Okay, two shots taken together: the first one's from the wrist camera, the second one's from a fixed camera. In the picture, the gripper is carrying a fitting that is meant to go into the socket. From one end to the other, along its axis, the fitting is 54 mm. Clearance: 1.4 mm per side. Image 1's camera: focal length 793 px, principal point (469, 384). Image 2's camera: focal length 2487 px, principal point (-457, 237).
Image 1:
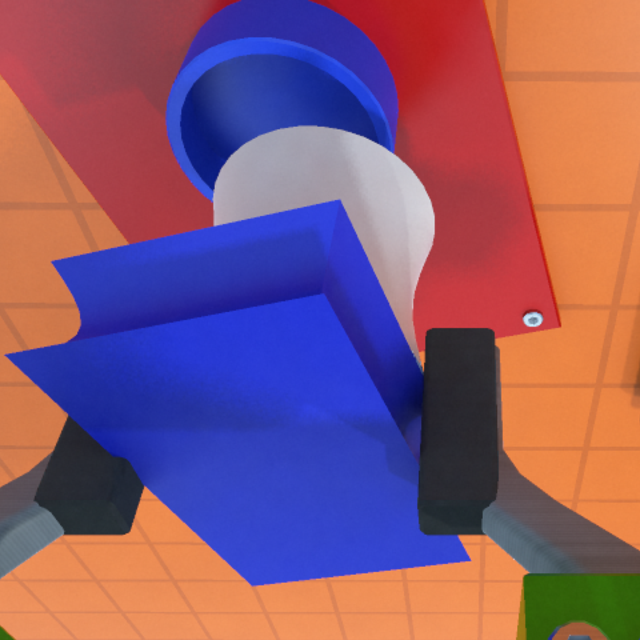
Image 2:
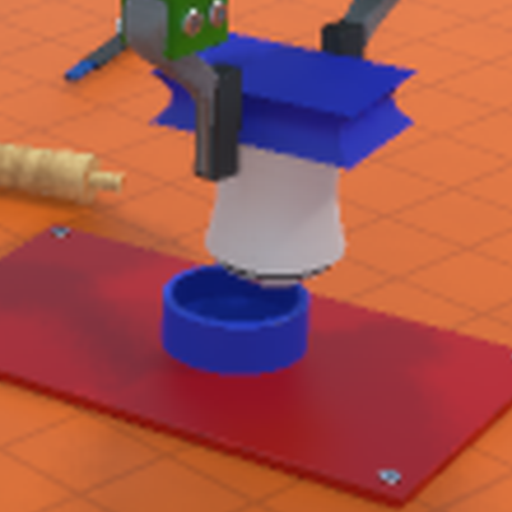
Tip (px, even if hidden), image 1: (331, 188)
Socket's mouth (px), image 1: (281, 147)
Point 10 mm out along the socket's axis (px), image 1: (271, 185)
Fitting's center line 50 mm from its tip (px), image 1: (284, 446)
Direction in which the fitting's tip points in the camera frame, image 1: [0.00, -0.77, 0.63]
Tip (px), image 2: (273, 274)
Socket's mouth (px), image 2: (235, 293)
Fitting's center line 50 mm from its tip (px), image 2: (282, 88)
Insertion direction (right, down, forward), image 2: [0.08, 0.90, 0.42]
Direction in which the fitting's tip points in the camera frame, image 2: [0.08, 0.90, 0.42]
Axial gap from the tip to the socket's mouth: 4.5 mm
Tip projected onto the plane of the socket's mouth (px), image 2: (272, 290)
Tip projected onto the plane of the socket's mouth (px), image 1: (334, 172)

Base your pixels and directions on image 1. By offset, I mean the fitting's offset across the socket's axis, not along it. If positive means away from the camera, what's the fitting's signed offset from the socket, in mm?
+1.9 mm

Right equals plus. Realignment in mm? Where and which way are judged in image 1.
-9.0 mm

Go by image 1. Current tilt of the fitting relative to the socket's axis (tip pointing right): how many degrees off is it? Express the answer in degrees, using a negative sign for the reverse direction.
0

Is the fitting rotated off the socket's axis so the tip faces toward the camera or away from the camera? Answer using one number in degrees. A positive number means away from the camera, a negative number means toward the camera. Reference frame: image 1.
0

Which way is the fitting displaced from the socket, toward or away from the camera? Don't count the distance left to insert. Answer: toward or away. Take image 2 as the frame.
away

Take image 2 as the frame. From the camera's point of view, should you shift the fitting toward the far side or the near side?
The near side

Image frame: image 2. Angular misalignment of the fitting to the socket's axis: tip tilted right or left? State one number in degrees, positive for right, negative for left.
0
